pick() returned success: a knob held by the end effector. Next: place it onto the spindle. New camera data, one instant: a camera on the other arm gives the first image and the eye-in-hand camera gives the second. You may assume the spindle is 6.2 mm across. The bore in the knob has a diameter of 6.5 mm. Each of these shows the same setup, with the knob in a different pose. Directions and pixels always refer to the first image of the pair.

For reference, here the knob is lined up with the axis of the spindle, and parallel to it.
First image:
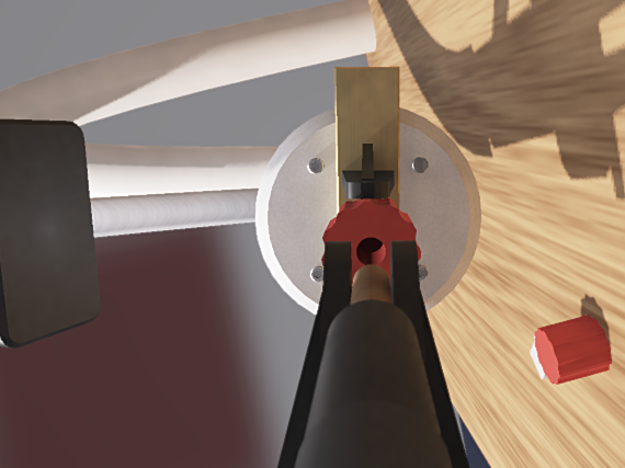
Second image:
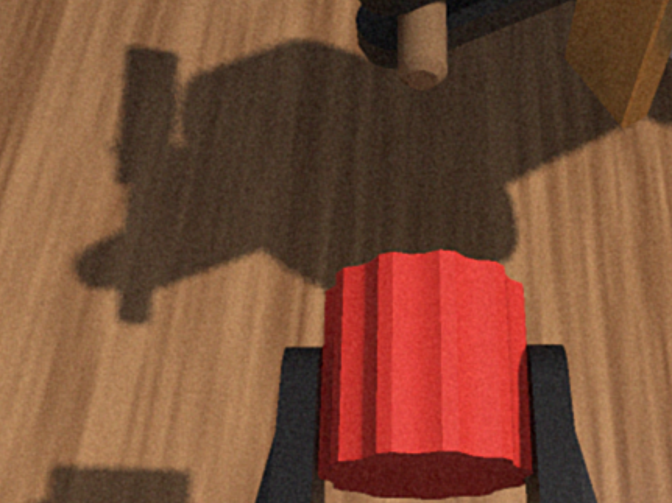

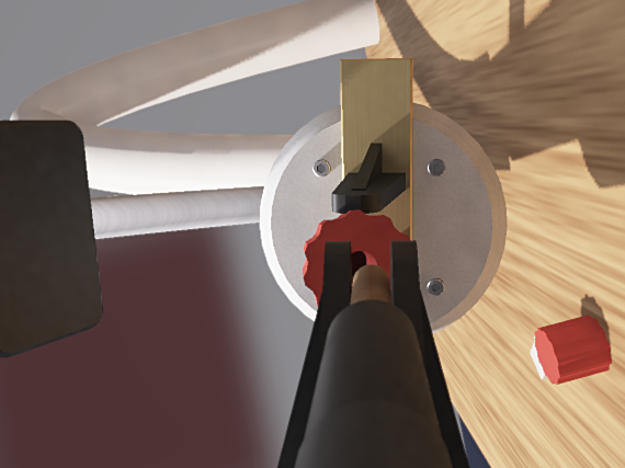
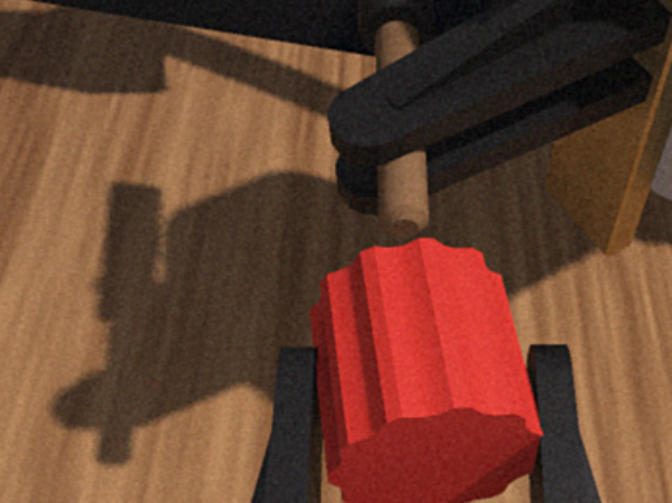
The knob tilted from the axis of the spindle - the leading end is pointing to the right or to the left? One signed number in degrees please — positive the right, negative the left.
7

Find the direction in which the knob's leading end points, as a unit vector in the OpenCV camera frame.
[0.13, 0.03, -0.99]

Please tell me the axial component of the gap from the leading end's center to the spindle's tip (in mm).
12.1

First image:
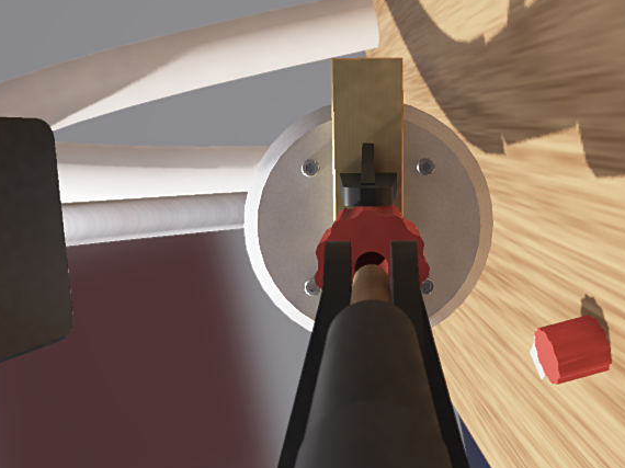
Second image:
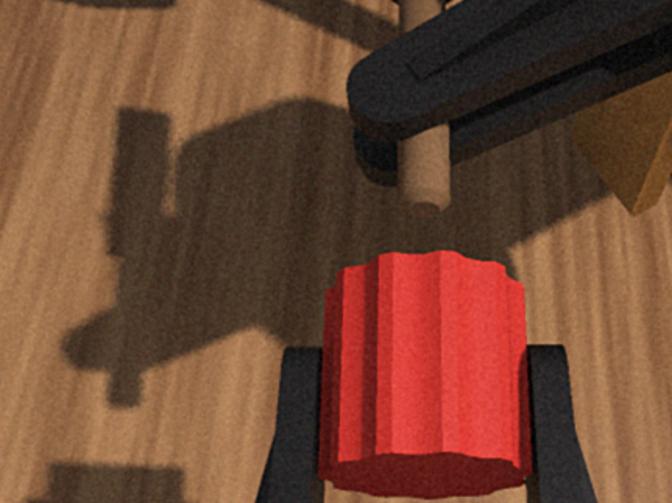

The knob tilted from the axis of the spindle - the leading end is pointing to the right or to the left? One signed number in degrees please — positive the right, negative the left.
0

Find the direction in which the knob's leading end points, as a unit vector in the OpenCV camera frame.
[0.00, 0.15, -0.99]

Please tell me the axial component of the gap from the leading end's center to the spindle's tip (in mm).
11.1

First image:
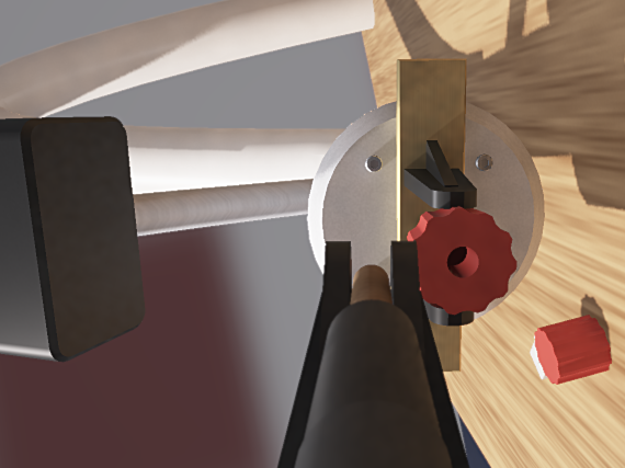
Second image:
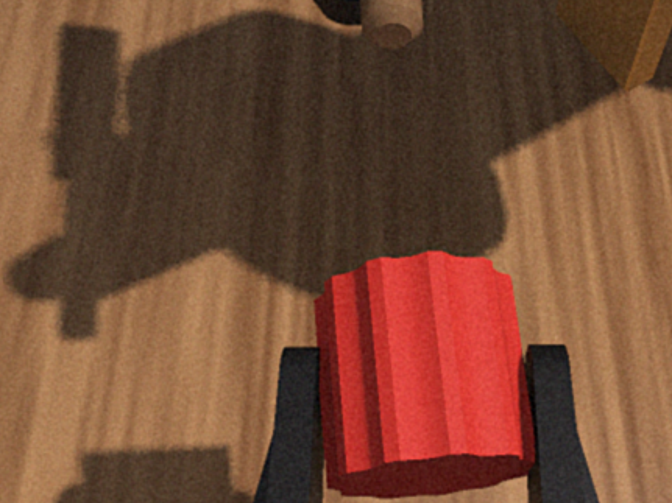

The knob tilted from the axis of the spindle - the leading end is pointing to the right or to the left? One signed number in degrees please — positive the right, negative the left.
-1

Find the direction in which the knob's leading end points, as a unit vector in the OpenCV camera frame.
[-0.01, 0.10, -1.00]

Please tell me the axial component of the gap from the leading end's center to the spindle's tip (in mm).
20.0

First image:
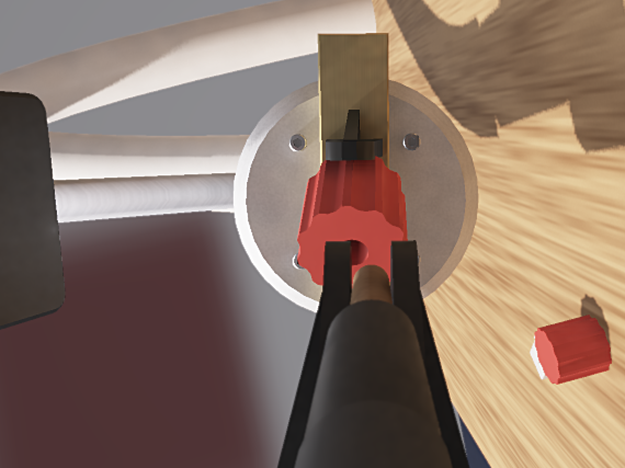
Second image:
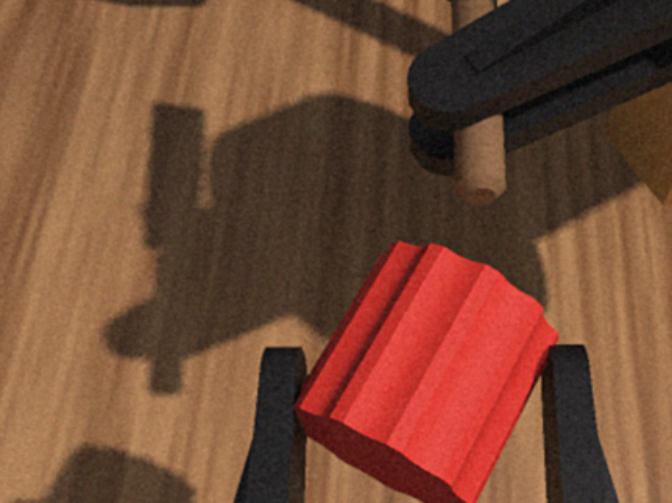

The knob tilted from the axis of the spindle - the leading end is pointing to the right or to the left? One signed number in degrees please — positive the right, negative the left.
-1

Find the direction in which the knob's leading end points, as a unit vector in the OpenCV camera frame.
[-0.01, 0.60, -0.80]

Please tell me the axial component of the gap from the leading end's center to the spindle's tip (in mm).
15.9
